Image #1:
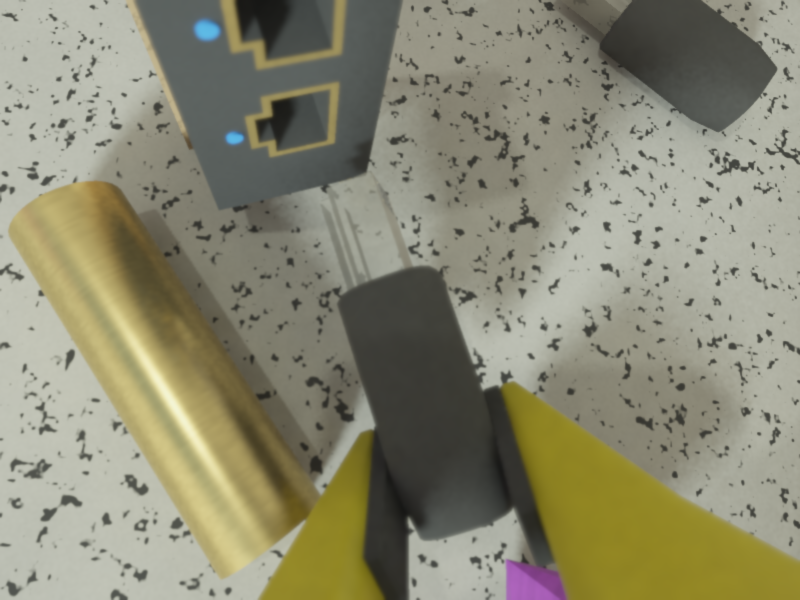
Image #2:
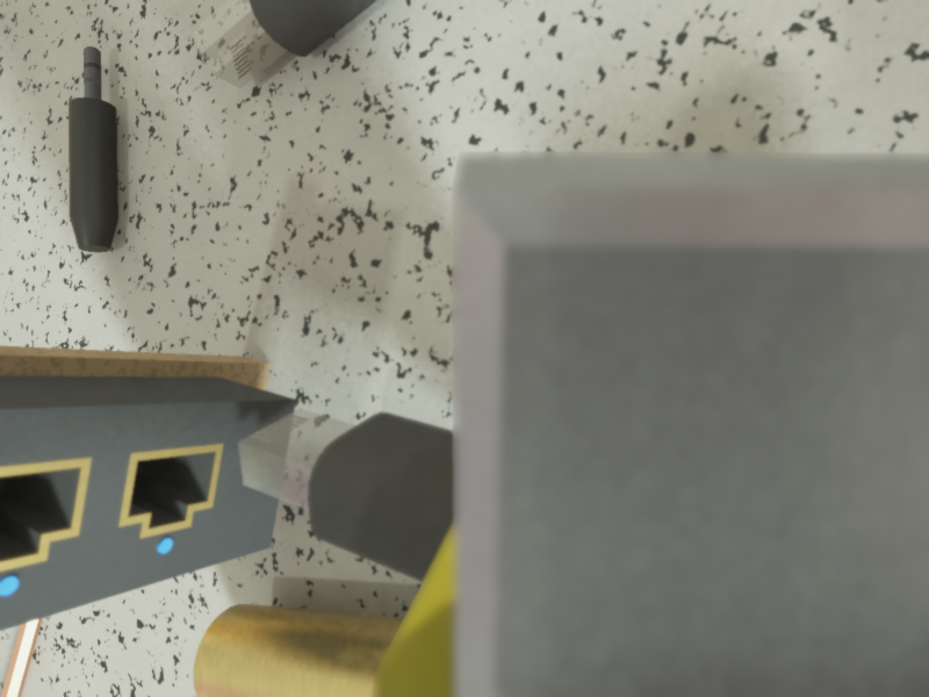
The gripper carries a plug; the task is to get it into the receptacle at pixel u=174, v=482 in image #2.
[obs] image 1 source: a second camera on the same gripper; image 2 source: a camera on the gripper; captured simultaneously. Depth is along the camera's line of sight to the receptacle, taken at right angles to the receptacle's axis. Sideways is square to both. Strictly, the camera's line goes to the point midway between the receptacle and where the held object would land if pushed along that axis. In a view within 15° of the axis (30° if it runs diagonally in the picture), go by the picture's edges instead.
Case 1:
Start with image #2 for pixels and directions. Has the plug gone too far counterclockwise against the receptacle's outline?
Yes
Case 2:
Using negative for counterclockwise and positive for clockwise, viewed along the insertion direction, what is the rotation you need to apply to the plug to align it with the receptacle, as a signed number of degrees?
+21°
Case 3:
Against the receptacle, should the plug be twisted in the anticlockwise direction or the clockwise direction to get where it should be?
clockwise
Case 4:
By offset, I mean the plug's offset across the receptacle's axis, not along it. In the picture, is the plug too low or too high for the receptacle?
It's too high in the picture.
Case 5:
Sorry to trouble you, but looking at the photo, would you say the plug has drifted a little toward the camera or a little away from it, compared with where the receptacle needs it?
away
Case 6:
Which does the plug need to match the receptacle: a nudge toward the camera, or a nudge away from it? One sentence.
It needs a nudge toward the camera.
